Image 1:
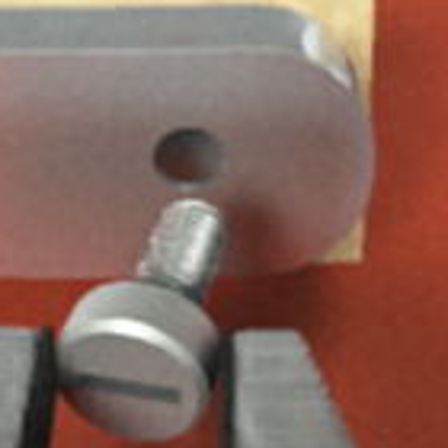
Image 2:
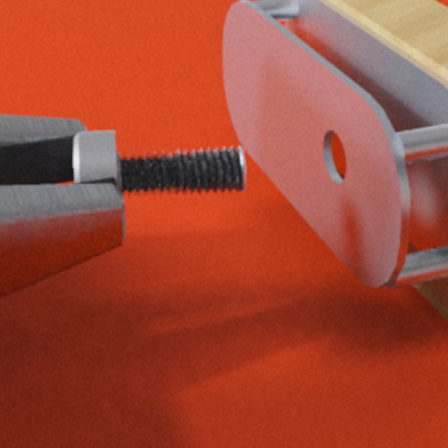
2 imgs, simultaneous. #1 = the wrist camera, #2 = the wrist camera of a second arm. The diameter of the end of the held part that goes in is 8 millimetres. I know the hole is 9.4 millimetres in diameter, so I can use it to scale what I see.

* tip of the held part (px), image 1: [194, 228]
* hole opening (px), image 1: [189, 159]
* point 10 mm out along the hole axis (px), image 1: [189, 202]
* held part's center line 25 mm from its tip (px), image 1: [133, 370]
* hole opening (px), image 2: [334, 156]
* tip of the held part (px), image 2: [243, 168]
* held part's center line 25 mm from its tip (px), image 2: [92, 177]
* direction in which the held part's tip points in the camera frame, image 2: [1.00, -0.05, 0.09]
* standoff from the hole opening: 17.1 mm
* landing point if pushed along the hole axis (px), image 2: [336, 152]
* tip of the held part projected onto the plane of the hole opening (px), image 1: [194, 152]
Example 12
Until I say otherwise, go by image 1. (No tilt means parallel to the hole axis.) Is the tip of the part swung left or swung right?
It's swung right.
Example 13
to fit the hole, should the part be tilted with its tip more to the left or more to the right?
left
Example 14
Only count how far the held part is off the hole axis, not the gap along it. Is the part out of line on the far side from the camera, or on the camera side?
On the camera side, 1.1 mm.
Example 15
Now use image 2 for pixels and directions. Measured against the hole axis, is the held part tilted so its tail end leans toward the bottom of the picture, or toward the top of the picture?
up
